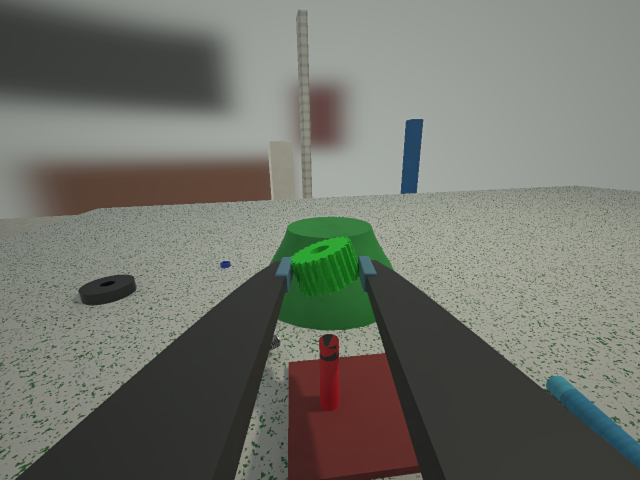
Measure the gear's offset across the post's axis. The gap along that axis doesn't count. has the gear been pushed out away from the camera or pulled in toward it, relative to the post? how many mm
pushed out away from the camera, 14.8 mm

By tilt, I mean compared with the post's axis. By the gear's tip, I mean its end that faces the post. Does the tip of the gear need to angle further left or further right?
Further left

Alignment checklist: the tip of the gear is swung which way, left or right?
right

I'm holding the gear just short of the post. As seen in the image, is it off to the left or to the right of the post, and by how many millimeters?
To the right, 0.9 mm

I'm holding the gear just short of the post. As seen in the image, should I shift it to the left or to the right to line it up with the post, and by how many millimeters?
To the left, 0.9 mm

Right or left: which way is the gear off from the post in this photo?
It's off to the right.

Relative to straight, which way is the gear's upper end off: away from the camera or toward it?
Its upper end is off away from the camera.

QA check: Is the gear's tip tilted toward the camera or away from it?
The tip is tilted 2.6° toward the camera.

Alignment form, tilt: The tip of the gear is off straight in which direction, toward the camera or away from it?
The tip is off straight by 2.6° toward the camera.
